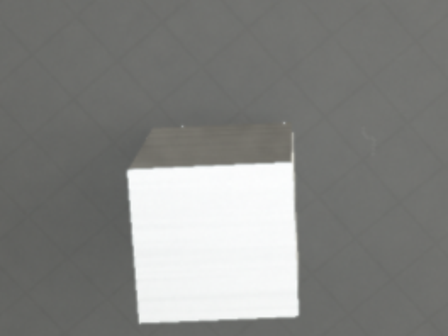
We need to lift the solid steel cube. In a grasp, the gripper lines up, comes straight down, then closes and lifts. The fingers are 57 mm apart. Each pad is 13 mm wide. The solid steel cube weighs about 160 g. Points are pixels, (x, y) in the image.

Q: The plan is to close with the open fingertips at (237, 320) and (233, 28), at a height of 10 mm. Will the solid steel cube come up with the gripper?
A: Yes
